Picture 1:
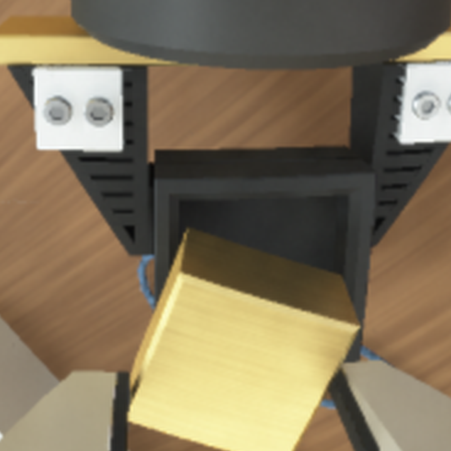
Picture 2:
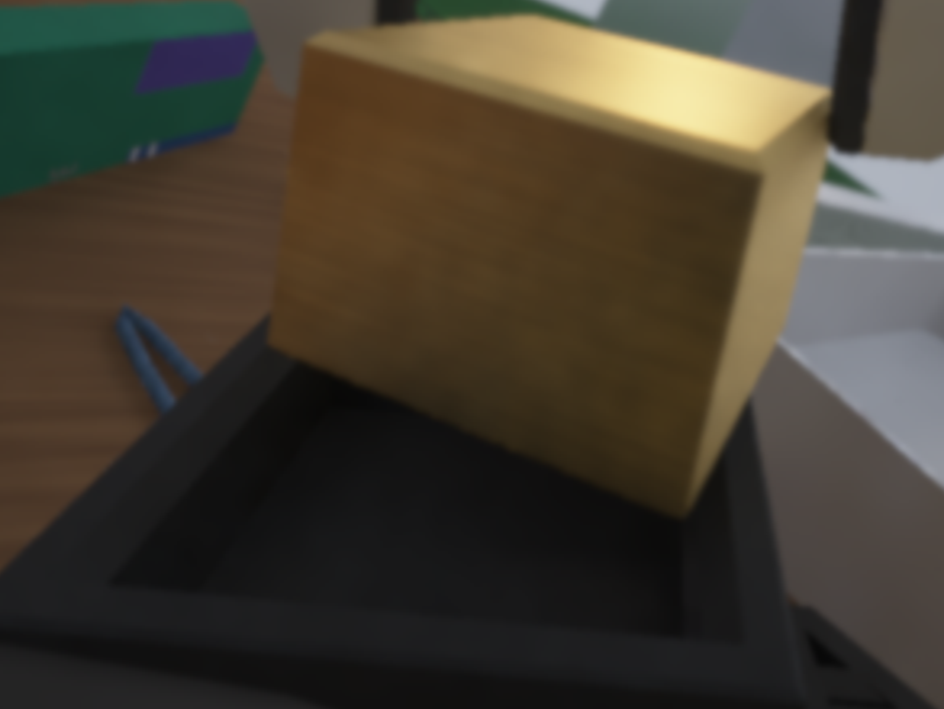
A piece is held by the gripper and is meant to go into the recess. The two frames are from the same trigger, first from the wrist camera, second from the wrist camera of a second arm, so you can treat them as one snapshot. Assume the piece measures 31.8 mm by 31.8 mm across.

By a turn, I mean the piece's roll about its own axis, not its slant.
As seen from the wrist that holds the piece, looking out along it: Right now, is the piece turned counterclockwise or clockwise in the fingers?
Clockwise
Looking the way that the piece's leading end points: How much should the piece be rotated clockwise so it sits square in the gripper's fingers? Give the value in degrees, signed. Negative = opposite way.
-19
